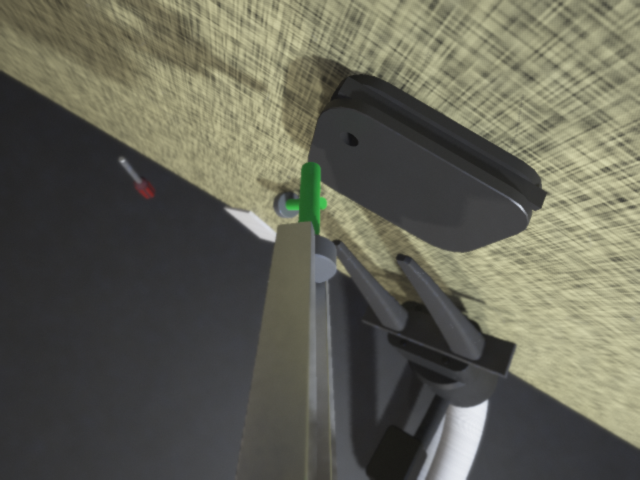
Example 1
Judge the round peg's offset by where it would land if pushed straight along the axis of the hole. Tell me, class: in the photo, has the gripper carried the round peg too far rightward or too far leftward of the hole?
It has carried it too far leftward.
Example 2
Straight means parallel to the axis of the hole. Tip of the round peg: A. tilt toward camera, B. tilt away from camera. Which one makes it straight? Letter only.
A
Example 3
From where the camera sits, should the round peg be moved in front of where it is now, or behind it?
in front
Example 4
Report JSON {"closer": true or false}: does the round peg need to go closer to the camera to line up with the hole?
{"closer": true}
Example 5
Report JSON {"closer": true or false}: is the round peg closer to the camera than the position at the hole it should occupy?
{"closer": false}
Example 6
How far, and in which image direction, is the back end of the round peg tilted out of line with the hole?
20.3° to the right
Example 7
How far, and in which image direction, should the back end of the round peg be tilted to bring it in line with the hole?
20.3° to the left
